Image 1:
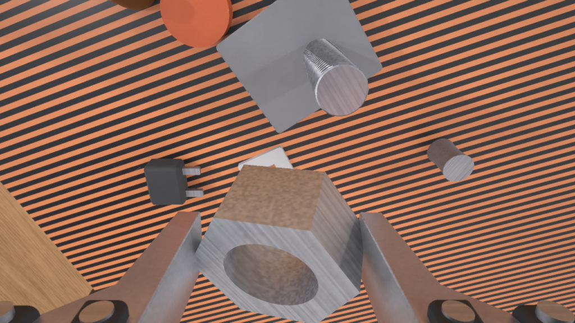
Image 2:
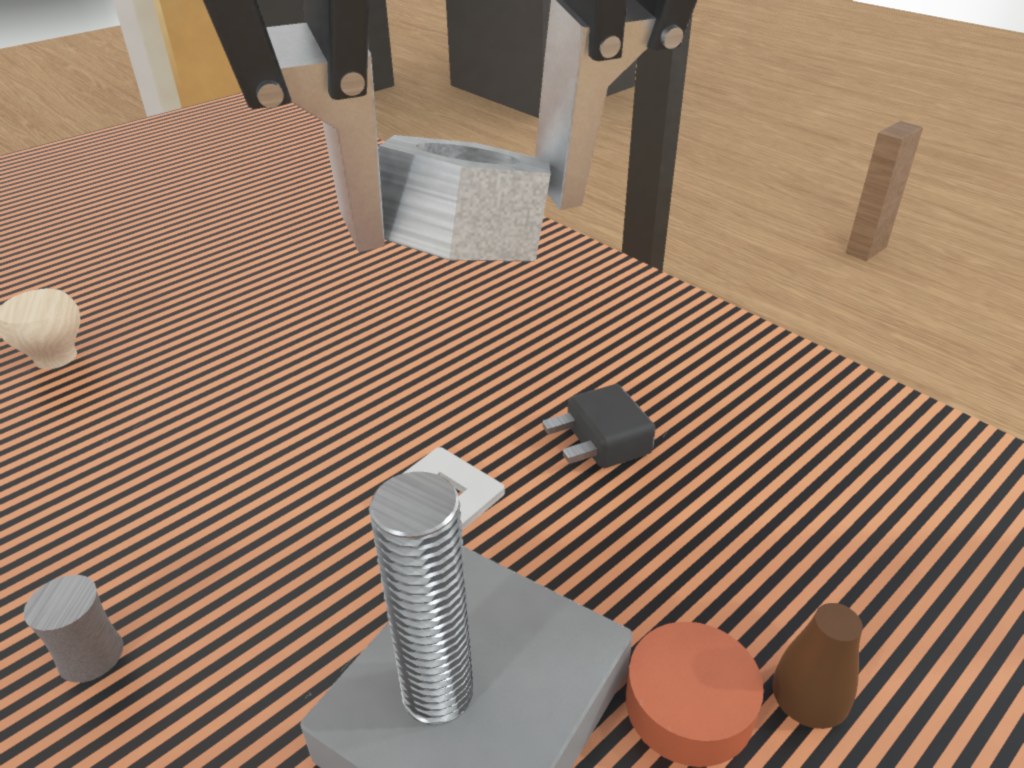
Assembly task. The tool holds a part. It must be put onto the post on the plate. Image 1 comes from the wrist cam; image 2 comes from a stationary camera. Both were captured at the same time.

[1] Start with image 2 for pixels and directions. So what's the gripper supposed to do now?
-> Swing the part's tail end 11.4 degrees to the left and 14.1 degrees nearer to the camera, pivoting on its leading end. Move the part 16.6 mm to the left and 28.1 mm nearer to the camera. Then guide it straight on.
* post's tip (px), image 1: [341, 91]
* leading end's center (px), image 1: [289, 218]
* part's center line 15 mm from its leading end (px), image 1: [275, 259]
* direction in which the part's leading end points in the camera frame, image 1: [0.24, -0.59, 0.77]
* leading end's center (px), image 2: [457, 238]
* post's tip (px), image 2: [414, 500]
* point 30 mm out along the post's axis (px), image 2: [403, 412]
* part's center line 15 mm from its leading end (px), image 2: [465, 176]
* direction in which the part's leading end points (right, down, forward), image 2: [-0.15, 0.91, 0.38]
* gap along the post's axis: 60.2 mm
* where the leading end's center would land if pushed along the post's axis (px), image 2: [468, 424]
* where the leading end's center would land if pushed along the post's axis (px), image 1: [286, 138]
